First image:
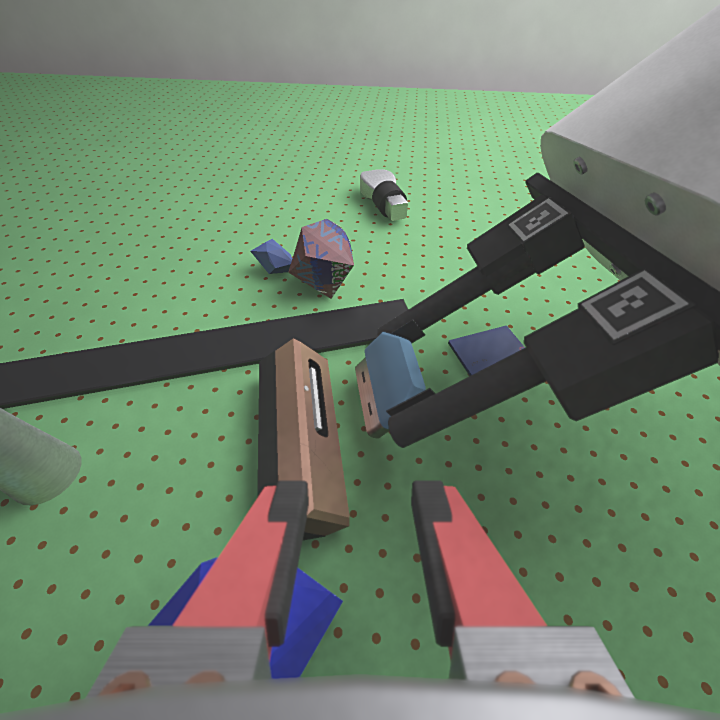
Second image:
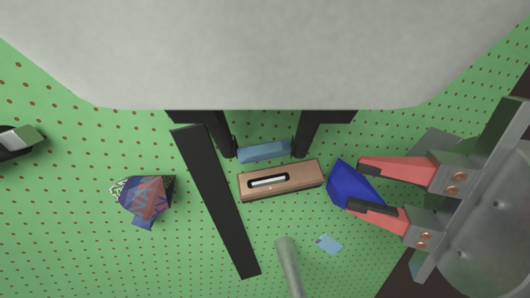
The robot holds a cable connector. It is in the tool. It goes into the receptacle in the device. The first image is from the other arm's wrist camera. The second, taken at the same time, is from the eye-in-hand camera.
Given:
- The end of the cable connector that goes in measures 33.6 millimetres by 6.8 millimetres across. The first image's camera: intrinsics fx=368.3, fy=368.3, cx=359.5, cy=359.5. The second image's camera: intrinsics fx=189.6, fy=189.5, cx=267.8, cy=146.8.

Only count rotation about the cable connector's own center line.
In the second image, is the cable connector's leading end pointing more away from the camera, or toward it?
away
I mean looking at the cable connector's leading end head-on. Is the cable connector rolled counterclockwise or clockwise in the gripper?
clockwise
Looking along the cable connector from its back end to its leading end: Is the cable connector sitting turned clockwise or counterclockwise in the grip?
counterclockwise
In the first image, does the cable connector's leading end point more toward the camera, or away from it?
away
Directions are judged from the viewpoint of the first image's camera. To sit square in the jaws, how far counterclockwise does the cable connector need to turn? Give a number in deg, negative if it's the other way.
-12.1
